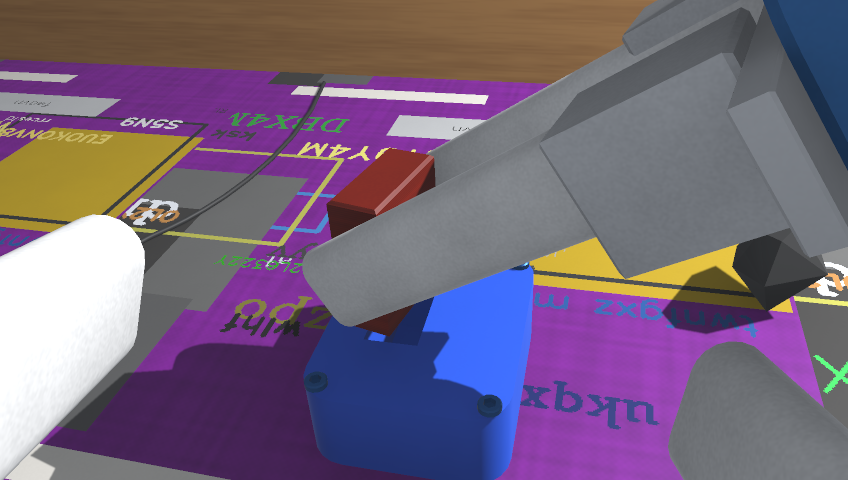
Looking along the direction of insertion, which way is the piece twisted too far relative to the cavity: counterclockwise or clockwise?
clockwise
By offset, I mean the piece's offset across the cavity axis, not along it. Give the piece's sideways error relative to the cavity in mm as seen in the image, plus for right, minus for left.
-2.8 mm
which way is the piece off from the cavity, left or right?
left
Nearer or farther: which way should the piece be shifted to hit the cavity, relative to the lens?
Farther
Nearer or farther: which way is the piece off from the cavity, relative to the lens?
Nearer
